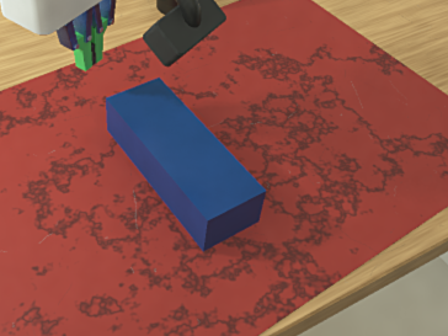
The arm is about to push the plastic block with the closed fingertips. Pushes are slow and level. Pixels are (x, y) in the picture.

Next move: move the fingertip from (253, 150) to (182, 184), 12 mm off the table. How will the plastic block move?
It slides, and turns clockwise by about 40° (seen from above).
